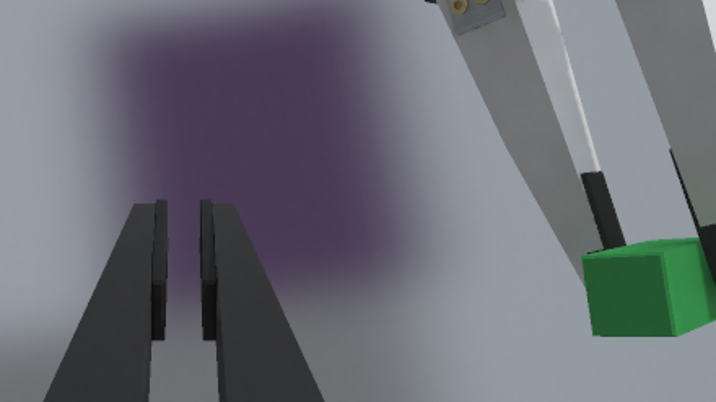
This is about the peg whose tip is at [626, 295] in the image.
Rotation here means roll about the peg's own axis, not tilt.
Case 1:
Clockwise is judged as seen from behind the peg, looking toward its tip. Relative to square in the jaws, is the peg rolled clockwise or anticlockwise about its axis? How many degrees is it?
Anticlockwise, 9 degrees
